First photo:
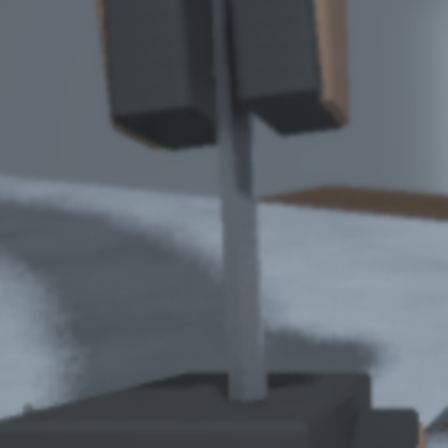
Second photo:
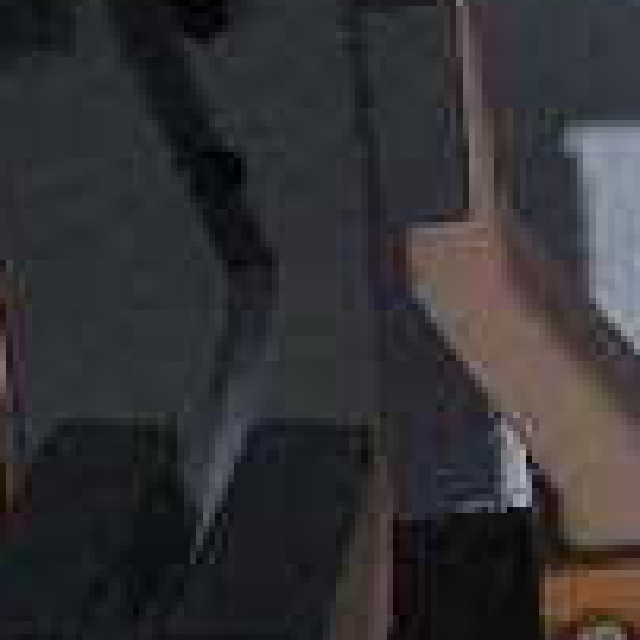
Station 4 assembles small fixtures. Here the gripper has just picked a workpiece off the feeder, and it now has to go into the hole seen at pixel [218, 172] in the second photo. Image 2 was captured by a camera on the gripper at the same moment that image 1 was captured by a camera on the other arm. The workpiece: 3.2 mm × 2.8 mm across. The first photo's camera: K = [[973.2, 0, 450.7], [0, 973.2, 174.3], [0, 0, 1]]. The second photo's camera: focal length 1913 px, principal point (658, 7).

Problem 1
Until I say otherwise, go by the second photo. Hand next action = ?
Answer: Tilt the workpiece's rear end 7 degrees toward the viewer, pivoting on its tip. Shift the workpiece 3.8 mm to the left and 6.8 mm toward the viewer. Then slide it straight in.
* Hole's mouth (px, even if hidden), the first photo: (247, 395)
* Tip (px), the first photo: (248, 400)
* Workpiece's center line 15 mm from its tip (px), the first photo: (240, 221)
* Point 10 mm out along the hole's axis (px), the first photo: (250, 285)
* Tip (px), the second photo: (257, 283)
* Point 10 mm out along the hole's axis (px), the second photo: (202, 234)
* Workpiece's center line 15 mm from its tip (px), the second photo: (228, 424)
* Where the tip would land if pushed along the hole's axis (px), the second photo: (257, 282)
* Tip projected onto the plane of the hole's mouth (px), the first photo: (247, 403)
